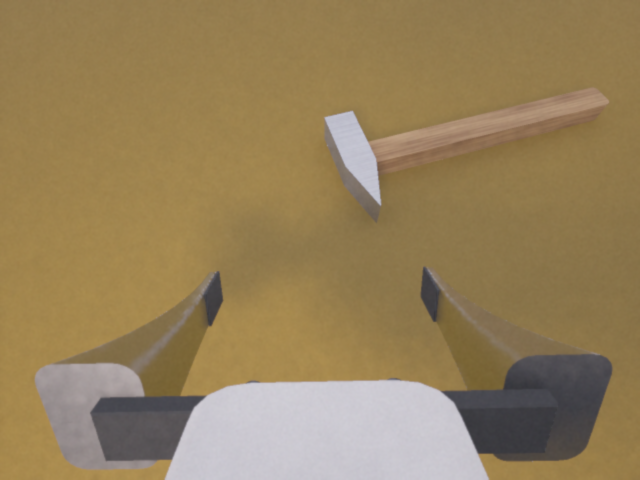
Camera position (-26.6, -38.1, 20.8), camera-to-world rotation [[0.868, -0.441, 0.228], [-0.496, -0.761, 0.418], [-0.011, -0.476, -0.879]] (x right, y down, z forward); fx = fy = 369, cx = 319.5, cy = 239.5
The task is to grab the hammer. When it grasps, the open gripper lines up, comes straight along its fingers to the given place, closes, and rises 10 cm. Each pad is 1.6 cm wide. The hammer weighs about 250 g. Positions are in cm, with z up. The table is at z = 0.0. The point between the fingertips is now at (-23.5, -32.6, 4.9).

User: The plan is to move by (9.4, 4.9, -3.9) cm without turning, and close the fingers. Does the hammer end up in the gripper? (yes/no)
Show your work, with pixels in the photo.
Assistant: Open fingertips: (339, 181) and (477, 178)
Their height above the table: 1.1 cm
Way in: clear.
The fingers overlap it by 2.5 cm from their tips.
Width at the pads: 2.1 cm
Once gripped, the pads press on it about 15° from head-on.
Weight: about 250 g
Center of mass: (371, 154)
The pads can hold that.
Answer: yes
